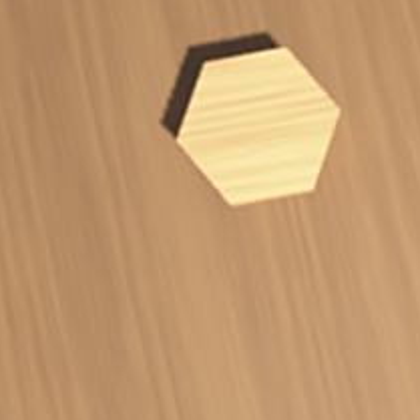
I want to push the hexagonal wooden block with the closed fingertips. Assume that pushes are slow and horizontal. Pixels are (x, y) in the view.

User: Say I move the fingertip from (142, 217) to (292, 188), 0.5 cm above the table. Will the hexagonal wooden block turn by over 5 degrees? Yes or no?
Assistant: Yes
